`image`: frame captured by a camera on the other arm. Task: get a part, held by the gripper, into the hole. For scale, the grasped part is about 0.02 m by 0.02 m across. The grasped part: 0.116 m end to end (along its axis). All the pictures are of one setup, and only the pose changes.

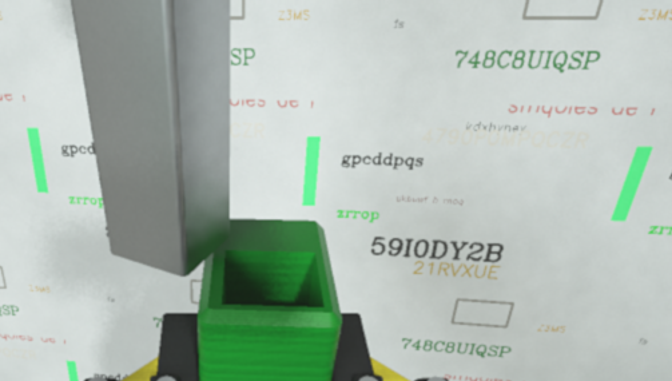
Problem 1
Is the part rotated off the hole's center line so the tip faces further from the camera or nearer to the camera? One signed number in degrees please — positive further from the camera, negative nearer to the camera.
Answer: 0
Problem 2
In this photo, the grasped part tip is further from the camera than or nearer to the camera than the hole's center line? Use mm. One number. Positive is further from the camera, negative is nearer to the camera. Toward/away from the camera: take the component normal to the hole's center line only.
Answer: +8.7

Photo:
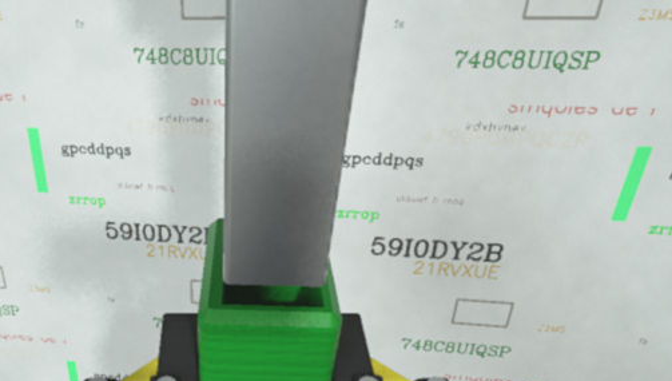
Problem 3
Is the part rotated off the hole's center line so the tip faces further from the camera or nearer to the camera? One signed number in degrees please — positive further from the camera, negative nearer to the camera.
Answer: 0
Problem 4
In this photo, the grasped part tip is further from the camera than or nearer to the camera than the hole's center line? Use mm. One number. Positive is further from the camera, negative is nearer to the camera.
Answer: 0.0
